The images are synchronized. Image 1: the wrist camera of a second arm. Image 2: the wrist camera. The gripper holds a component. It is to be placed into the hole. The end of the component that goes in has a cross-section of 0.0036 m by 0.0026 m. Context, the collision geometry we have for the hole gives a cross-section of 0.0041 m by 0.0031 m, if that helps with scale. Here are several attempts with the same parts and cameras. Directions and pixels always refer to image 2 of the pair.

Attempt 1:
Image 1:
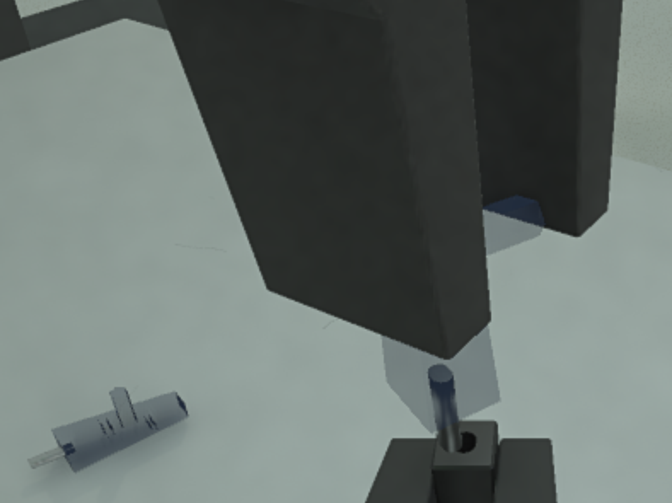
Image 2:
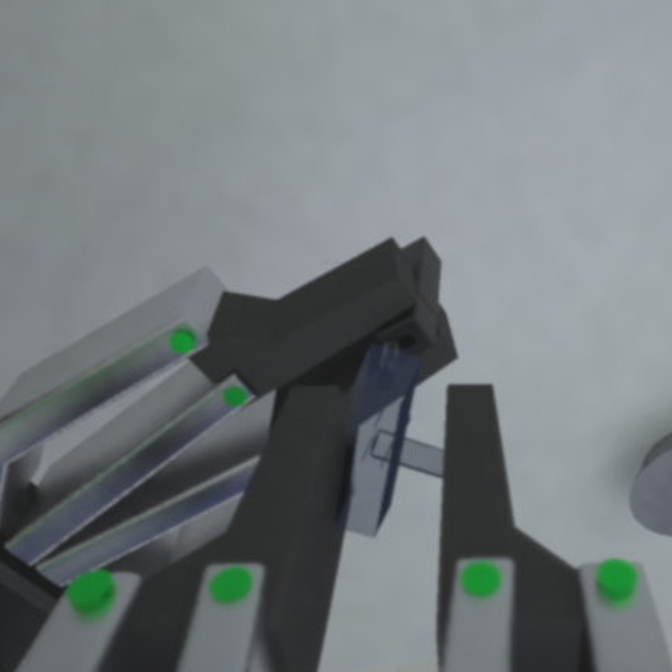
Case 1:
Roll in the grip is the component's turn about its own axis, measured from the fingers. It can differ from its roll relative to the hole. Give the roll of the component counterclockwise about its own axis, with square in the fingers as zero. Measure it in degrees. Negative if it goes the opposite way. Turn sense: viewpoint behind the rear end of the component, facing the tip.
-24
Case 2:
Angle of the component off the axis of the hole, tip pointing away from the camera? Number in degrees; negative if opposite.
0
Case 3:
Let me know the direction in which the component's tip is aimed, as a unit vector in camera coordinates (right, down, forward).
[-0.03, -0.55, 0.83]

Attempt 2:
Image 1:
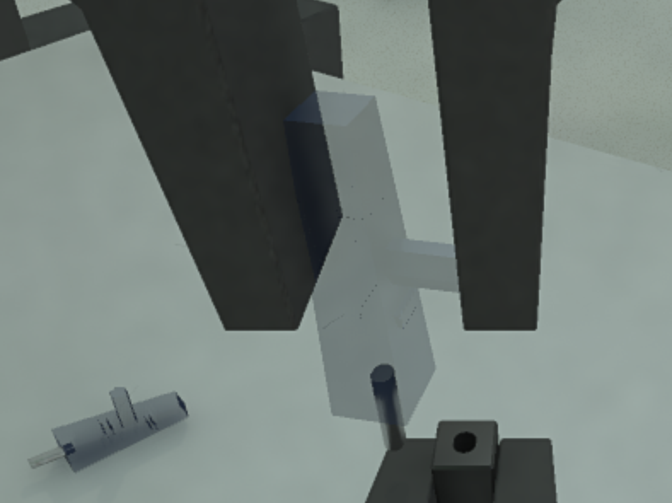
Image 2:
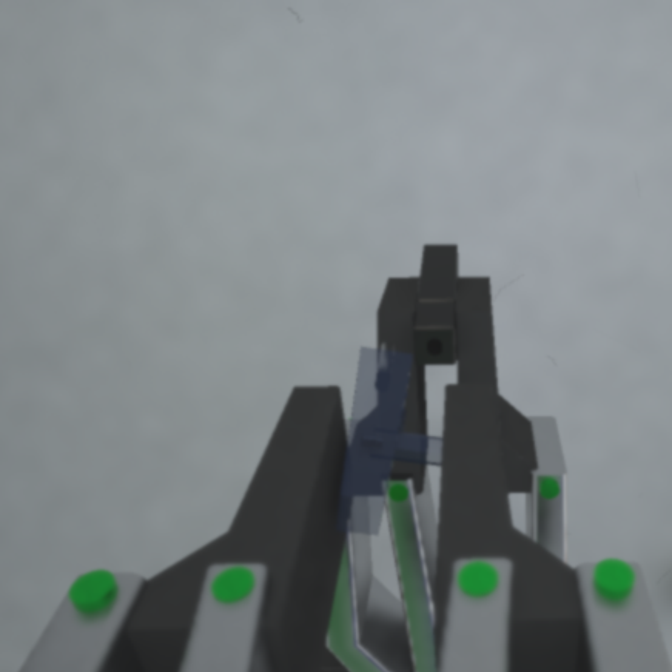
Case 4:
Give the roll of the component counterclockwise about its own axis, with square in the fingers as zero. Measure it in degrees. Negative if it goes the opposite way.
-12
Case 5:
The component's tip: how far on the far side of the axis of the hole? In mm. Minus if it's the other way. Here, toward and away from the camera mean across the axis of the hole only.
1.7
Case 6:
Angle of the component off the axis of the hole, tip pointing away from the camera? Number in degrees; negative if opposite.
1
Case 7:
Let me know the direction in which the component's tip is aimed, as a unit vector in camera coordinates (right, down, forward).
[-0.04, -0.55, 0.84]

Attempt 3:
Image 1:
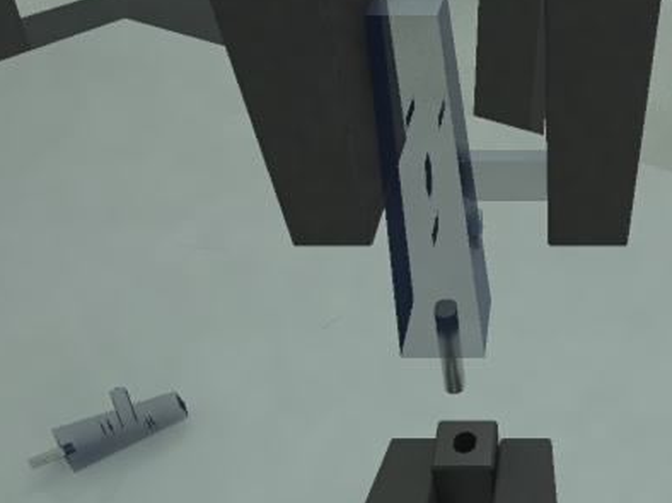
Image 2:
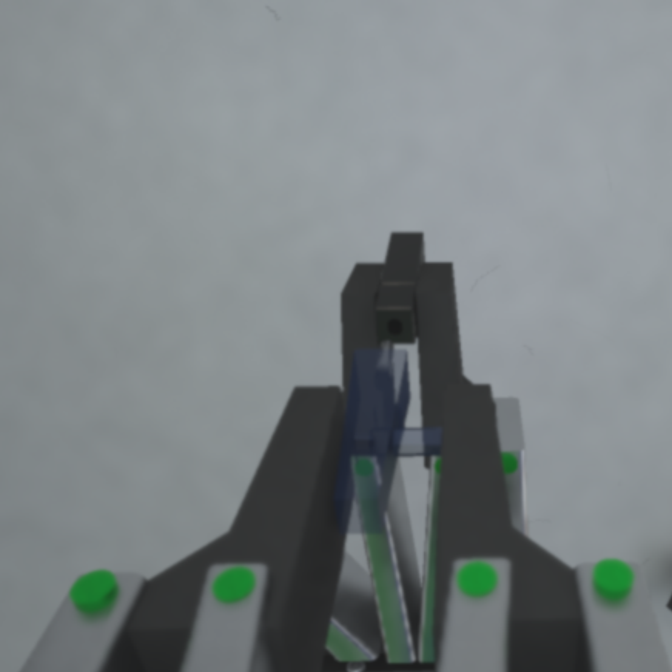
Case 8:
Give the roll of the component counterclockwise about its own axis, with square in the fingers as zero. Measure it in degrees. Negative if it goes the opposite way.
0
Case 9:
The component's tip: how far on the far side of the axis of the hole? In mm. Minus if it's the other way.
-0.8
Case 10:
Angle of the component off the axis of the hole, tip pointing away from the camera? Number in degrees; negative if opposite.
0
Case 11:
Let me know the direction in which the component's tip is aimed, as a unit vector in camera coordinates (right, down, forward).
[-0.03, -0.55, 0.83]
